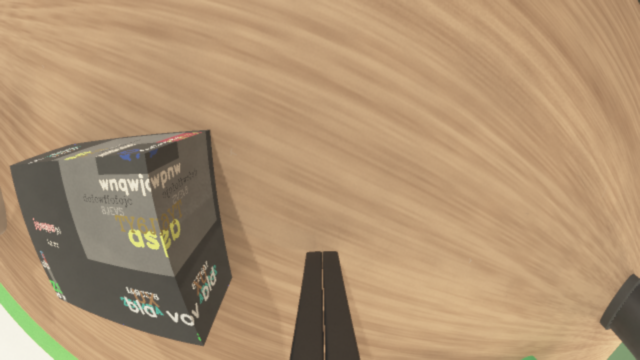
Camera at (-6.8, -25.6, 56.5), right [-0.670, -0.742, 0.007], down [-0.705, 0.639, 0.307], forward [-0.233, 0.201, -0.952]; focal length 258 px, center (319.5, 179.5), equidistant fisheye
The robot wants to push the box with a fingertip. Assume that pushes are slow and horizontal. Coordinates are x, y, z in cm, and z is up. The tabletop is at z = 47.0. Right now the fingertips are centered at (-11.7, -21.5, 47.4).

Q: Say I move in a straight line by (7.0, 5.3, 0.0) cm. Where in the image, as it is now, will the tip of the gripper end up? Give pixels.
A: (138, 215)

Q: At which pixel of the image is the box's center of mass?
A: (111, 228)

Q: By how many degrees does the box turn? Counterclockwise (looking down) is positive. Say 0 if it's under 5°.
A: 0
